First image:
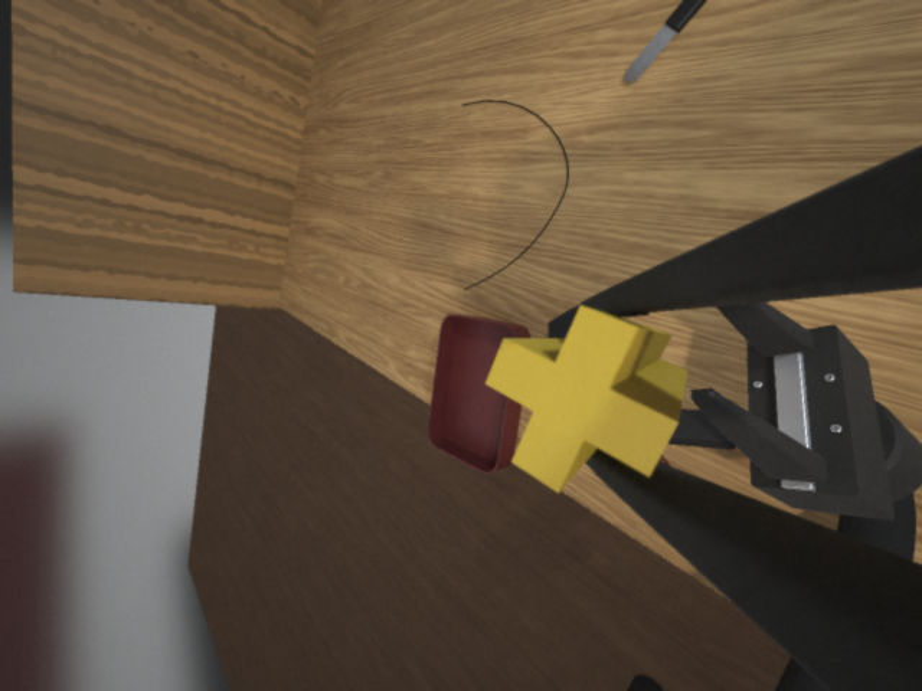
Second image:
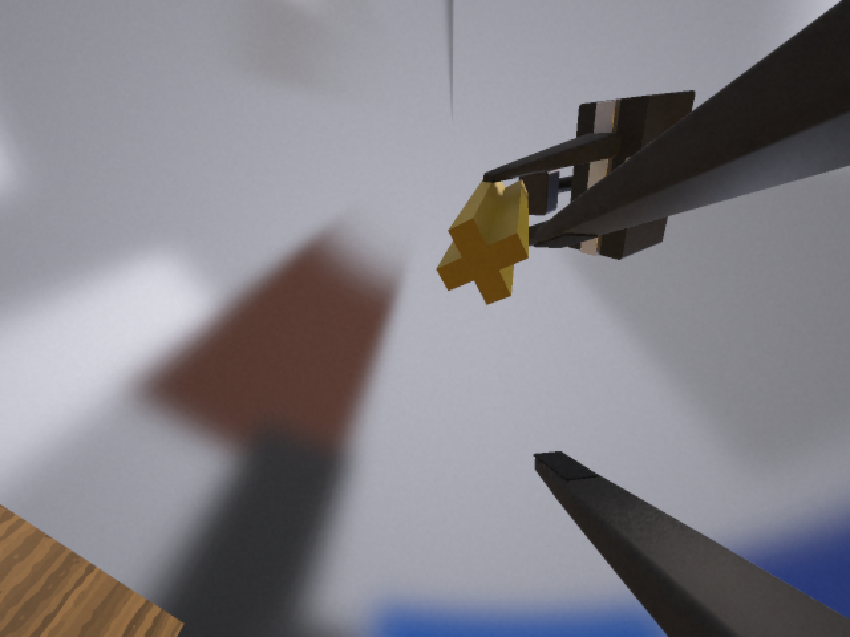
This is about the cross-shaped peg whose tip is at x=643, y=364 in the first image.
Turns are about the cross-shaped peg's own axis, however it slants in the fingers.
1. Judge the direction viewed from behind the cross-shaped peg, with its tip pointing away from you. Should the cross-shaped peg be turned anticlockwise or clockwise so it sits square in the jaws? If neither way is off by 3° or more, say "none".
anticlockwise
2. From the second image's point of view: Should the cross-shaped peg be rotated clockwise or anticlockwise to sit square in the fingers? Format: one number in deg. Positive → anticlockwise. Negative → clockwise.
-23.8
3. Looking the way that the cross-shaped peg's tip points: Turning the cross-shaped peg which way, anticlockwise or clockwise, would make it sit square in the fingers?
anticlockwise
